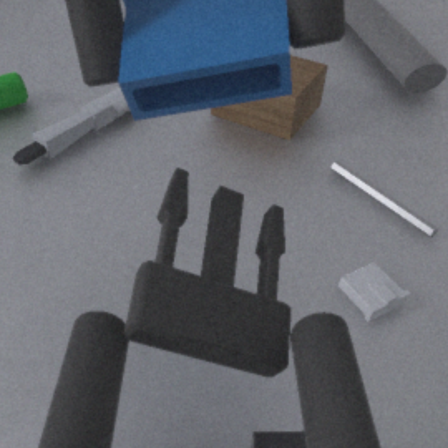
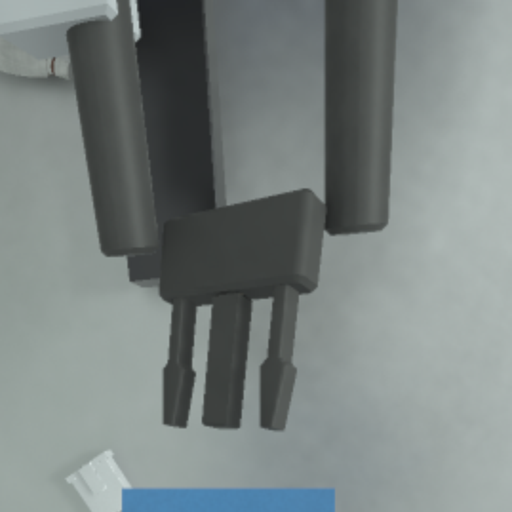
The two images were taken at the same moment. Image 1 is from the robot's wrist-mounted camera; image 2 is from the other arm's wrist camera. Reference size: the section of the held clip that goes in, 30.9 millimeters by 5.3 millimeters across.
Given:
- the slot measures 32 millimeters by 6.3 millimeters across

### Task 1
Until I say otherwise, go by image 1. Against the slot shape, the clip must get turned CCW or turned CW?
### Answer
CCW

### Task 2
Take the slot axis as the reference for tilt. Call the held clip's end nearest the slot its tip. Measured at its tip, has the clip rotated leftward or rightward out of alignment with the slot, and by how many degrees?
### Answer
Rightward, 6°

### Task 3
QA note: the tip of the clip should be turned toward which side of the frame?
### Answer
Left

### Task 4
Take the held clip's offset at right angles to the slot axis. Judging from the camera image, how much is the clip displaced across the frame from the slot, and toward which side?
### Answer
5 mm toward the right

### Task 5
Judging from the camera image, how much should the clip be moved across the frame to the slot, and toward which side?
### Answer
5 mm toward the left

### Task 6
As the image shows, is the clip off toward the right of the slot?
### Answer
Yes

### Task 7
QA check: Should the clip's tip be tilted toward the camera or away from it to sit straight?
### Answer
The tip should be tilted 2° toward the camera.

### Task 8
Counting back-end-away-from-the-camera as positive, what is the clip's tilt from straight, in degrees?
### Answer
-2 degrees

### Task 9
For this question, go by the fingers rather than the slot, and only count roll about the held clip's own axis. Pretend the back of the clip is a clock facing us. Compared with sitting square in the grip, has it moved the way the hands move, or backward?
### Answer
It has moved the way the hands move, 23°.

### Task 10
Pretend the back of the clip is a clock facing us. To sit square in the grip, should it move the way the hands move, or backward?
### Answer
It should move backward, 23°.

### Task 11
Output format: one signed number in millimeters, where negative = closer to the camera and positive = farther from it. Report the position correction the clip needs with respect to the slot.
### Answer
-18

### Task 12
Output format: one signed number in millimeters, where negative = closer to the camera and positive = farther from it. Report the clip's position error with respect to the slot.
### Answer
18

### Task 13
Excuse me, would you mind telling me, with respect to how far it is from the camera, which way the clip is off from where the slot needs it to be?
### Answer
Too far from the camera
